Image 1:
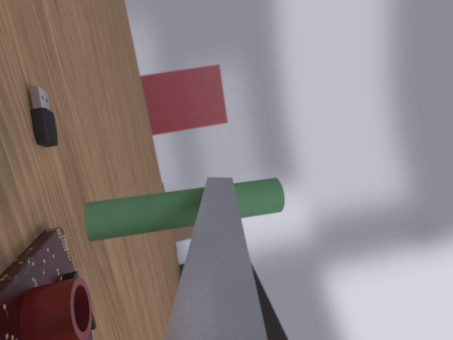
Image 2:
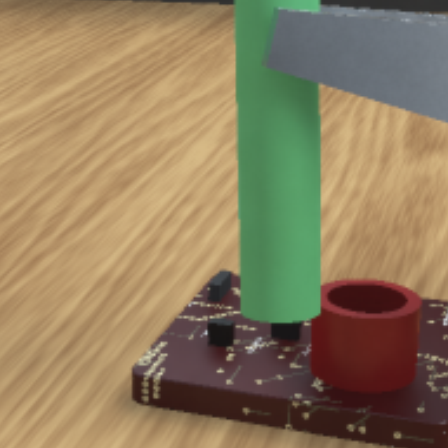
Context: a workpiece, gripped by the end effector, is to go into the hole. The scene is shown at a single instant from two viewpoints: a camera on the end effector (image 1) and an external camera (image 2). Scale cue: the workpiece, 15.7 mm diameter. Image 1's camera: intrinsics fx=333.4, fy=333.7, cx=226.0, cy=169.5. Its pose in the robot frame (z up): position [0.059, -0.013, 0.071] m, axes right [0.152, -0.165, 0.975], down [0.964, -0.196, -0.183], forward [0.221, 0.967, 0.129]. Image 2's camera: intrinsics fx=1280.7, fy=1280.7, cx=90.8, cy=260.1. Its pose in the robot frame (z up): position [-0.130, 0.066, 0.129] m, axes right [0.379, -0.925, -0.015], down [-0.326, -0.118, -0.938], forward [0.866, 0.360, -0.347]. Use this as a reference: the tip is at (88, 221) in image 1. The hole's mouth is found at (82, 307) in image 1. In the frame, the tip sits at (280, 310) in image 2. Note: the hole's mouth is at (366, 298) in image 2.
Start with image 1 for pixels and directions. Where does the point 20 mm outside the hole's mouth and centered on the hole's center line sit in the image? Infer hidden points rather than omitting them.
(134, 295)
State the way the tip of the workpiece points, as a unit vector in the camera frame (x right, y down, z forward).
[-0.97, 0.12, -0.21]
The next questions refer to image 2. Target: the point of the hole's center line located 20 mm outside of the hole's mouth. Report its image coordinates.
(372, 209)
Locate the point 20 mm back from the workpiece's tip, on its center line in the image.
(279, 212)
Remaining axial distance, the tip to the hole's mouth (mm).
6.8 mm
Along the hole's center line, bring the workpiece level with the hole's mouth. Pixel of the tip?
(279, 342)
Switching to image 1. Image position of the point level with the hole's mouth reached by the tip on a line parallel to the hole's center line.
(71, 225)
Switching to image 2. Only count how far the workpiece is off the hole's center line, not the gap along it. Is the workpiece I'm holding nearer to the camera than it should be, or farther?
It's nearer than it should be.
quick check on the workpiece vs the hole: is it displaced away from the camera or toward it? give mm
toward the camera, 26.7 mm
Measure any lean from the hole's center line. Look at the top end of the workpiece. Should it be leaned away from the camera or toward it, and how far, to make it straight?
Toward the camera, 5.3 degrees
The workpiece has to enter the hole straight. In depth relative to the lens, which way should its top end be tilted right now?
Toward the lens
